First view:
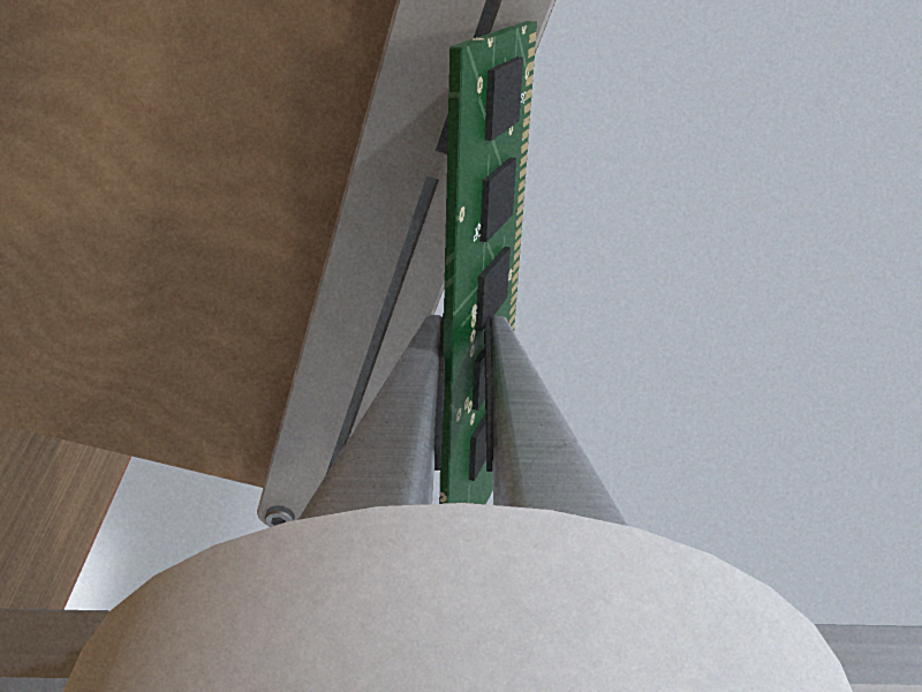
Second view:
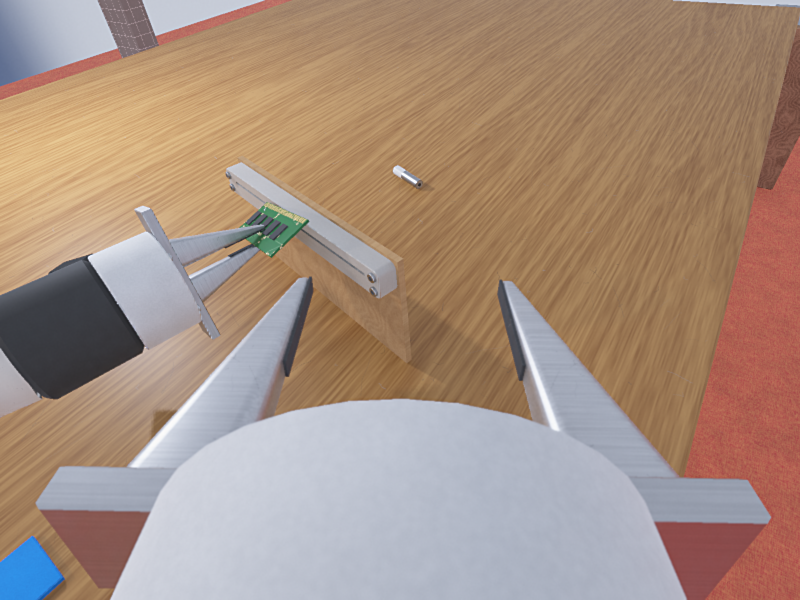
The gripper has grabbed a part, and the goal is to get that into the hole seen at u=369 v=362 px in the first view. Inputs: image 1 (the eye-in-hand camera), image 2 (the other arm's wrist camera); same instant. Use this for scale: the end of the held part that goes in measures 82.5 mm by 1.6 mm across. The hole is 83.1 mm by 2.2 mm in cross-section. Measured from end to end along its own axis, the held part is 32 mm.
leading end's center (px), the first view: [514, 278]
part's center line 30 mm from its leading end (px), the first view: [452, 357]
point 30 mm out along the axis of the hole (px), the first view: [349, 470]
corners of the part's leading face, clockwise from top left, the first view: [526, 34], [536, 35], [504, 461], [497, 459]
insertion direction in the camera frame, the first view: [0.01, -0.58, 0.81]
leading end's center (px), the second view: [286, 210]
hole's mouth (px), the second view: [326, 247]
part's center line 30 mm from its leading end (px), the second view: [253, 241]
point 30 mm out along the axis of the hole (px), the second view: [288, 267]
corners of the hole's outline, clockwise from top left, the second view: [293, 222], [362, 272], [363, 275], [294, 225]
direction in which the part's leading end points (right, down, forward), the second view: [0.68, -0.71, 0.18]
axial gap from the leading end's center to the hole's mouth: 6.9 mm
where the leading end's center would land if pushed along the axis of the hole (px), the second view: [294, 206]
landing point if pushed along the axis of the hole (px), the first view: [512, 258]
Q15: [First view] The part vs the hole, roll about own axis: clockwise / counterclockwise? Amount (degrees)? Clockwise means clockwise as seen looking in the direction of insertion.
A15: counterclockwise, 18.4°
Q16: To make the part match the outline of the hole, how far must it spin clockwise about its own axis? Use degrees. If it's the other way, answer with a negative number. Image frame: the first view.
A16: 18.4
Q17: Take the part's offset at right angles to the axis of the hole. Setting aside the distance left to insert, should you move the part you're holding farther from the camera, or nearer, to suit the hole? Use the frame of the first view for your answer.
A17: Farther
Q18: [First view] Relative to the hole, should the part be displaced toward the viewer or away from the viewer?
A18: Away from the viewer
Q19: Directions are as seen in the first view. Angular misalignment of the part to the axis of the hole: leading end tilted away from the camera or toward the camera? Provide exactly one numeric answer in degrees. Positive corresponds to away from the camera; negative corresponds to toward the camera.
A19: 5.7
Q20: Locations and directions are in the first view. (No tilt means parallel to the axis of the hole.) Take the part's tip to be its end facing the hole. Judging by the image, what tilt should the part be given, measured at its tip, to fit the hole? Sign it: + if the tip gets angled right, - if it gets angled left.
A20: -19.9°
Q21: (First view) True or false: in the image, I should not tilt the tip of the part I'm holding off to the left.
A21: False
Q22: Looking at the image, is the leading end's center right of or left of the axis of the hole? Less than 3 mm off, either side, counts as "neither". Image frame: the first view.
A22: right
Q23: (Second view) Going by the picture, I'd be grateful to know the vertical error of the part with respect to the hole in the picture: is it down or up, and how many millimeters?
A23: Up, 33.3 mm
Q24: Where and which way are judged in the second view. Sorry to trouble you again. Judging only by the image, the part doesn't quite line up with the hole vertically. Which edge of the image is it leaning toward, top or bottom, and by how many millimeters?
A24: Top, 33.3 mm
